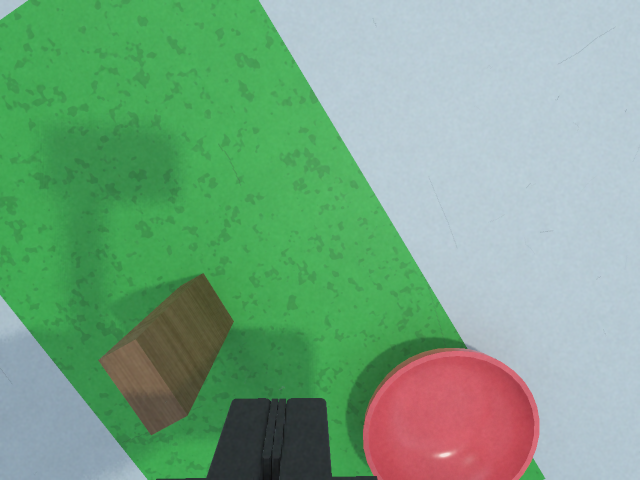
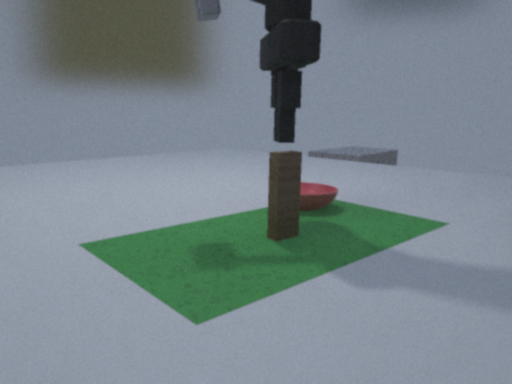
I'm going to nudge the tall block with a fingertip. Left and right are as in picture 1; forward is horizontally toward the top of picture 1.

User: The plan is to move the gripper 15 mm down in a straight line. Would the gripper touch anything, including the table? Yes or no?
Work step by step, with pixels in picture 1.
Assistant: Path of the gripper's tip: [279, 422] to [281, 398]
Height above the table: 103 mm to 88 mm
Nothing is in the way.
Answer: No
